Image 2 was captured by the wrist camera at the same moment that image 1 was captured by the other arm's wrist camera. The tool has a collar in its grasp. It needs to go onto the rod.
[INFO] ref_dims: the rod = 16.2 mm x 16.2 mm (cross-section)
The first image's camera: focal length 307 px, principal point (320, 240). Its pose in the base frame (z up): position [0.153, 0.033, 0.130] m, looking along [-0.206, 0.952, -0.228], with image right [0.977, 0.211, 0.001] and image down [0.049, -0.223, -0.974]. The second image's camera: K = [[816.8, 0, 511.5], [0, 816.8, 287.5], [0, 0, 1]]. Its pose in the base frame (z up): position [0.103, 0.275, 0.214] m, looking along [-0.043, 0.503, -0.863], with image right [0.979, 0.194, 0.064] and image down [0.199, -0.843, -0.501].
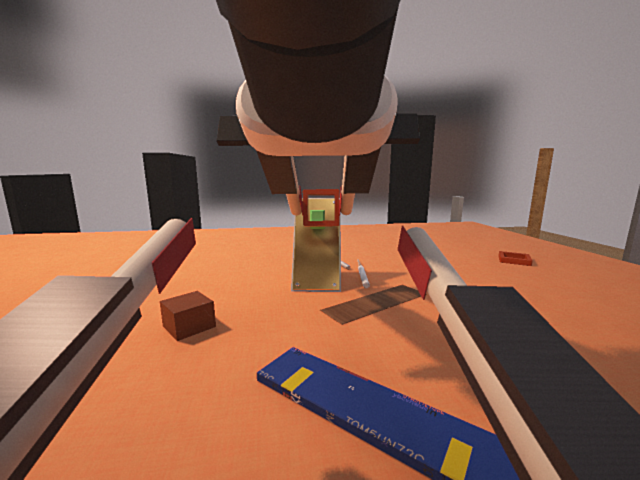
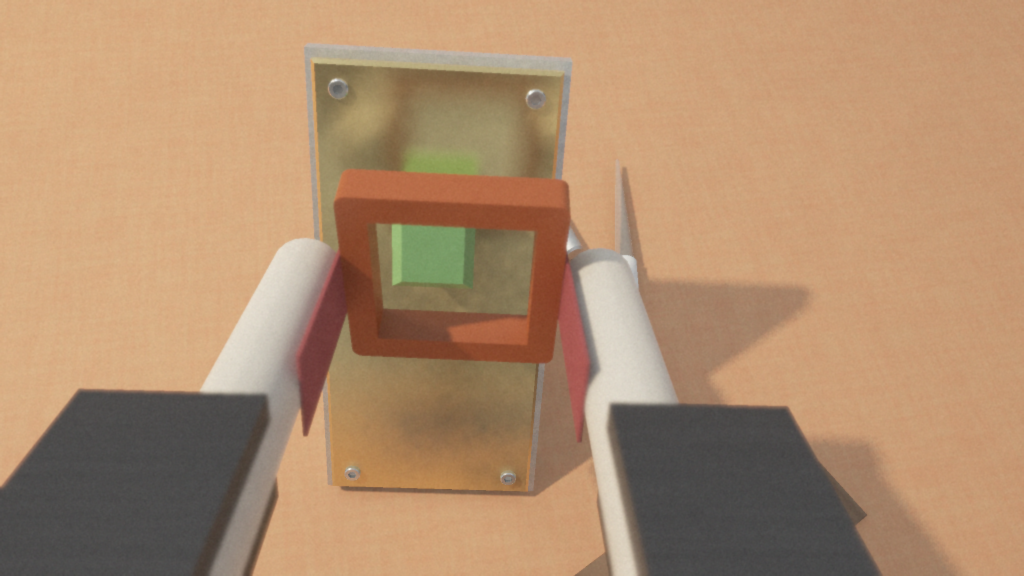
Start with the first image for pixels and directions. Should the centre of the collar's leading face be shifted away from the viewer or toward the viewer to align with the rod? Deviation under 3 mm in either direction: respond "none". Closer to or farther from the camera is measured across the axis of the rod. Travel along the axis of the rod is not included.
Toward
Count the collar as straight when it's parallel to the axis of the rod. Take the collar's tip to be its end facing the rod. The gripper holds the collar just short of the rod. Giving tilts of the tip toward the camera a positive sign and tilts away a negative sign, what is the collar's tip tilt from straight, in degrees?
-17°
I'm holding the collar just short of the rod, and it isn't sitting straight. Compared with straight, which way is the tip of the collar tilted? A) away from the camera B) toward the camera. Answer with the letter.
A
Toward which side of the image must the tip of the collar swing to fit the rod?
Left
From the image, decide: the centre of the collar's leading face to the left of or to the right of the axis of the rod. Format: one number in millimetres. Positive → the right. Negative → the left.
5
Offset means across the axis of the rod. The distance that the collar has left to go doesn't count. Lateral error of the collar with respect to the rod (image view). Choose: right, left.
Right
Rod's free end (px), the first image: (317, 216)
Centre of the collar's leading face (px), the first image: (321, 208)
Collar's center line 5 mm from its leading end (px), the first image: (321, 207)
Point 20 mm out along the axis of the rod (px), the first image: (316, 208)
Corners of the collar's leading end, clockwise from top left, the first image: (303, 191), (339, 190), (339, 226), (303, 226)
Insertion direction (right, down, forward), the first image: [0.02, 0.34, 0.94]
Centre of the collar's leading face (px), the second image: (455, 258)
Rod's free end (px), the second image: (432, 254)
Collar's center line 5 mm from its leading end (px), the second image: (453, 277)
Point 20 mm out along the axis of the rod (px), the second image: (425, 303)
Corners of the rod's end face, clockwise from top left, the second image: (401, 224), (465, 227), (463, 284), (401, 281)
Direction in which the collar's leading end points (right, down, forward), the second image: [0.01, -0.69, 0.72]
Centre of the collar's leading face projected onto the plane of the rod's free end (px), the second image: (457, 236)
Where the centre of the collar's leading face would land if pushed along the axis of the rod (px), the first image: (321, 212)
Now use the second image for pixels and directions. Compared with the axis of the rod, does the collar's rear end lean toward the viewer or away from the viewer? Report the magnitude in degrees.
17° away
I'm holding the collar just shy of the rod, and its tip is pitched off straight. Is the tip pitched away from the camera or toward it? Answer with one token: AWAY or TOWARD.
TOWARD
